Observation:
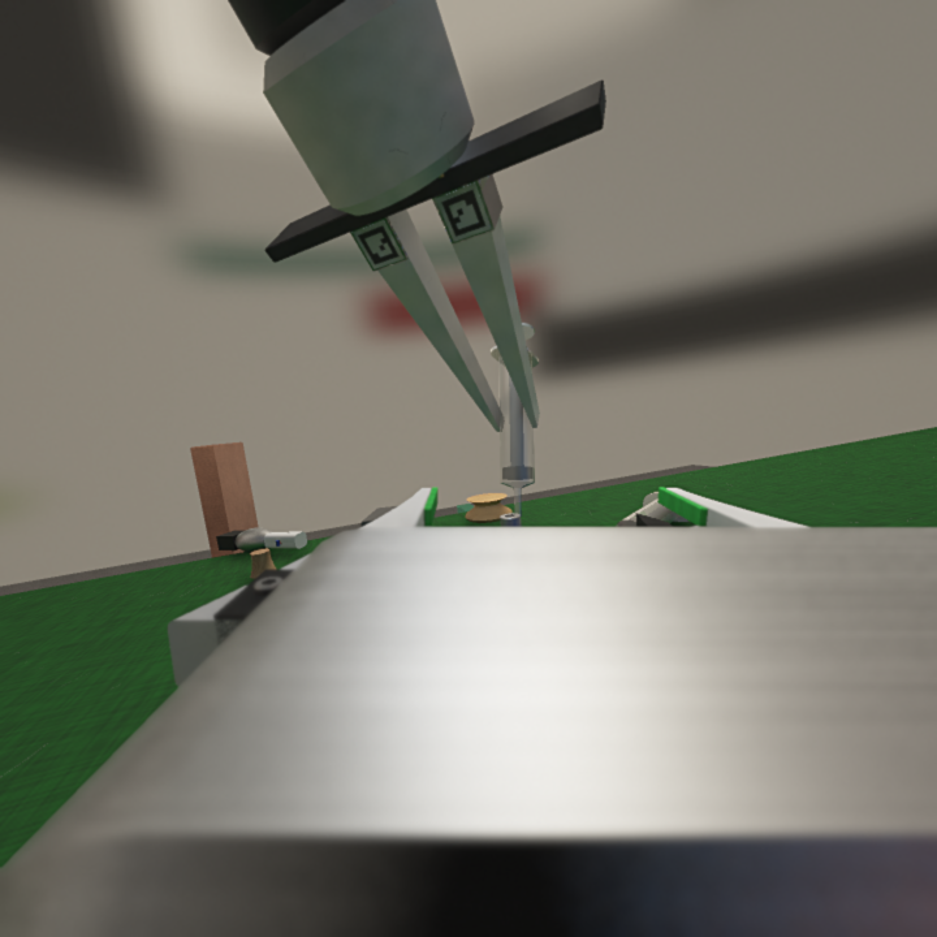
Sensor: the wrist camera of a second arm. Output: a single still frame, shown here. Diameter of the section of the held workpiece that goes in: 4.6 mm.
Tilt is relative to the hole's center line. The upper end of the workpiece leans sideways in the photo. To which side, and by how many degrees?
Right, 5°
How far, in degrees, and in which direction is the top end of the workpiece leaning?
5° to the right
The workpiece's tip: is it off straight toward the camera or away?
Toward, by 14°.
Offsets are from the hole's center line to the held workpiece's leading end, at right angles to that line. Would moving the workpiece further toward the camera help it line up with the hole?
No
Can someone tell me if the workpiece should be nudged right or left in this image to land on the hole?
It should be nudged left.
